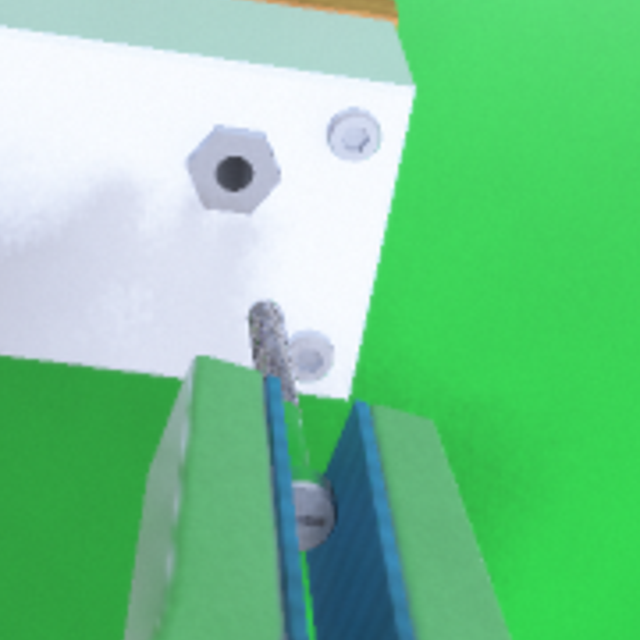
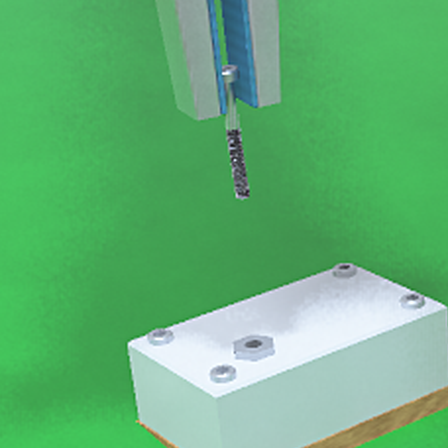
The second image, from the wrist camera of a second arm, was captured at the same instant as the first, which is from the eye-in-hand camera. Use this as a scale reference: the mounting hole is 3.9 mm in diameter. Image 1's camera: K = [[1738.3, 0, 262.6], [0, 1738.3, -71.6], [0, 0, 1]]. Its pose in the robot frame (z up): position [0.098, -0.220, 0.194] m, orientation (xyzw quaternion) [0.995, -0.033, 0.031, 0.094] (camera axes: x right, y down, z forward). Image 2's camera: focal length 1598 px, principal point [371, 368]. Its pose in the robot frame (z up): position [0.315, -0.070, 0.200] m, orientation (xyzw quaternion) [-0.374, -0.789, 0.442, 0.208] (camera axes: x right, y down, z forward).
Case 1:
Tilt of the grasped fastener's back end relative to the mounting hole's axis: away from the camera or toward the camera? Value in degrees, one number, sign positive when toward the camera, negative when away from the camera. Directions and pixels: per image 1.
-0.7

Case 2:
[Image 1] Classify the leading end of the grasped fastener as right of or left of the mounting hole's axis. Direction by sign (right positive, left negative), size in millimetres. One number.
+1.7

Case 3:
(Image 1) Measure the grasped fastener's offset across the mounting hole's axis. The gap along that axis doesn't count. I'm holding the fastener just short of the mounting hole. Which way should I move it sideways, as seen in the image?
Left.
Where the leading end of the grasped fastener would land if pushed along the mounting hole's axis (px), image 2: [260, 350]
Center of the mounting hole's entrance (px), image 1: [234, 173]
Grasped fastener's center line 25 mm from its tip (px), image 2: [225, 77]

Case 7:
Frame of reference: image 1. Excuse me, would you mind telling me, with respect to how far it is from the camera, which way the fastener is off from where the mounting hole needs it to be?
Too near the camera

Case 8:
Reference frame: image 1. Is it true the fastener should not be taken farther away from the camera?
No

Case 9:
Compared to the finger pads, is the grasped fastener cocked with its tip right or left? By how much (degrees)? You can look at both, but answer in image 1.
Left, 1.8°
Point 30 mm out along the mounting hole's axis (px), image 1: [245, 325]
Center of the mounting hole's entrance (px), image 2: [253, 344]
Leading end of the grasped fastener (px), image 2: [243, 196]
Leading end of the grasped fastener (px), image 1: [265, 314]
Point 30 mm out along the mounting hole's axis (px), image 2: [238, 213]
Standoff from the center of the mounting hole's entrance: 34.8 mm

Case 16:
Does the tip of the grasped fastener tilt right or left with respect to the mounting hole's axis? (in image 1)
Left

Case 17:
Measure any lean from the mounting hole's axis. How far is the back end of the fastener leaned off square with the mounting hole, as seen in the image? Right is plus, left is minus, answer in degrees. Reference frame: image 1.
1.7°
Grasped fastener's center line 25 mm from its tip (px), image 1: [294, 503]
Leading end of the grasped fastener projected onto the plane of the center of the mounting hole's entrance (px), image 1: [248, 139]
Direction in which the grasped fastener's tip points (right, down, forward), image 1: [-0.08, -0.31, 0.95]
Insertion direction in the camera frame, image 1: [-0.05, -0.30, 0.95]

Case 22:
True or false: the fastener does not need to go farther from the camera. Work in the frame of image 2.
False

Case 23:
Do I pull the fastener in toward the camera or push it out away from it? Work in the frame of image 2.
Push it out away from the camera, 3.8 mm.

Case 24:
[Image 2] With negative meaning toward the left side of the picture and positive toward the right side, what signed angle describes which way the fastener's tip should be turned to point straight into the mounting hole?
-1.7°

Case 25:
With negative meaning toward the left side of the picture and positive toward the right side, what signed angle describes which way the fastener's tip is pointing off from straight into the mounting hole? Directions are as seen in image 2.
+1.7°
